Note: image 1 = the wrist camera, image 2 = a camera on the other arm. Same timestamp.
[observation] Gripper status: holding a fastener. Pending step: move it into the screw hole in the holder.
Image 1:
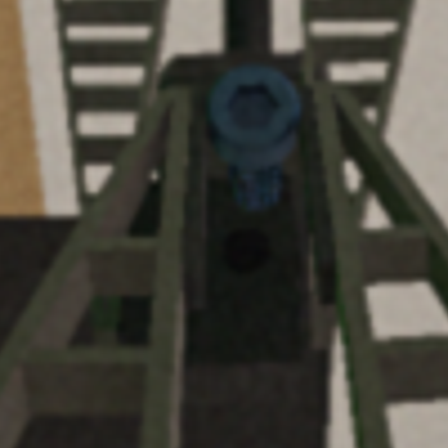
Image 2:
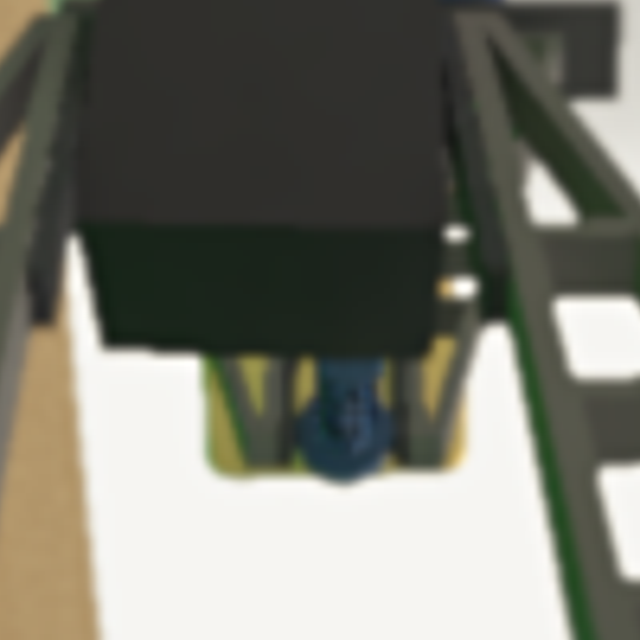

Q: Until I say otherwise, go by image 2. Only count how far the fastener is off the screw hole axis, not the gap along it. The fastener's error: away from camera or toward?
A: Away from the camera.
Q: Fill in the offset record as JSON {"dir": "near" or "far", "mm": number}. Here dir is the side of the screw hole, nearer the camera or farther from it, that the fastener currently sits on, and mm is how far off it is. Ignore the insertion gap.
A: {"dir": "far", "mm": 2.2}
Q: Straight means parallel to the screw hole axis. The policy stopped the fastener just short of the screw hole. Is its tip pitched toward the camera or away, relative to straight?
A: Its tip is pitched toward the camera.
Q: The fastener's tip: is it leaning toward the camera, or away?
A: toward
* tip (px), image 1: (256, 188)
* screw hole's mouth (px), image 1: (246, 250)
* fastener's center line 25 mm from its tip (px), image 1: (252, 113)
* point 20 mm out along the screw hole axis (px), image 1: (242, 187)
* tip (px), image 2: (349, 354)
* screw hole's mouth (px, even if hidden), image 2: (332, 225)
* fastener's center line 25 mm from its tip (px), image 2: (343, 439)
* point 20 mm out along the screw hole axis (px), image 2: (330, 353)
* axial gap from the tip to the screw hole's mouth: 24.1 mm
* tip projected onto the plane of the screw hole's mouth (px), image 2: (355, 201)
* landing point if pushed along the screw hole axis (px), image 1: (258, 264)
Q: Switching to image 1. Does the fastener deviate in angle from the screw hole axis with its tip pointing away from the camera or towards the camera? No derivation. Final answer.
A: away
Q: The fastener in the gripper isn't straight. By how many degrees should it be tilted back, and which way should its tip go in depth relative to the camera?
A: 8°, tip toward the camera
